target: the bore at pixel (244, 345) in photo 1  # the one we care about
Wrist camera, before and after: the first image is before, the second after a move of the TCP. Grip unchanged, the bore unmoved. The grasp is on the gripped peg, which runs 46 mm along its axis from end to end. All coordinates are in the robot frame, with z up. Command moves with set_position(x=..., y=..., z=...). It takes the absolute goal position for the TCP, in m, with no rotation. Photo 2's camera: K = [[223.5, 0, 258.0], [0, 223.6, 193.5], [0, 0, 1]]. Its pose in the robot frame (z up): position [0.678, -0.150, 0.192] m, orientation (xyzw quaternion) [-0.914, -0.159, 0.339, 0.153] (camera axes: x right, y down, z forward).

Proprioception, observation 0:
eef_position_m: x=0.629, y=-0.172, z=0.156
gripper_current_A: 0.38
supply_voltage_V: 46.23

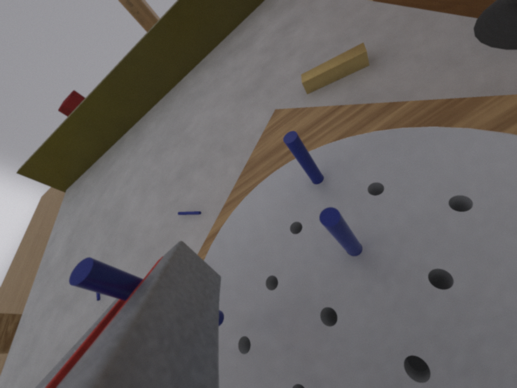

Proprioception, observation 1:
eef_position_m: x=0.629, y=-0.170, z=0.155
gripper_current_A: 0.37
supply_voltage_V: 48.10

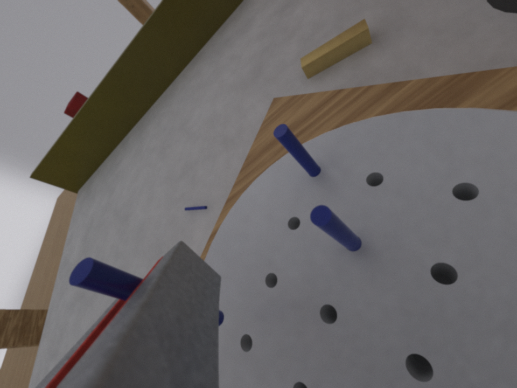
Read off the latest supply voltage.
48.10 V
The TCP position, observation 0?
x=0.629, y=-0.172, z=0.156
